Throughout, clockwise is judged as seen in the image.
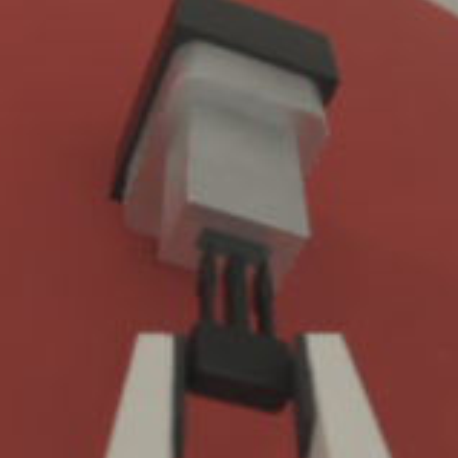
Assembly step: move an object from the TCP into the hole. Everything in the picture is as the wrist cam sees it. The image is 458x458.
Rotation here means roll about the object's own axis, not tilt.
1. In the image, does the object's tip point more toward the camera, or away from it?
Away
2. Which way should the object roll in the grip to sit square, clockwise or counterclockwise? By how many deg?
Counterclockwise, 20°
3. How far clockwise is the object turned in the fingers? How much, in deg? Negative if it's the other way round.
+20
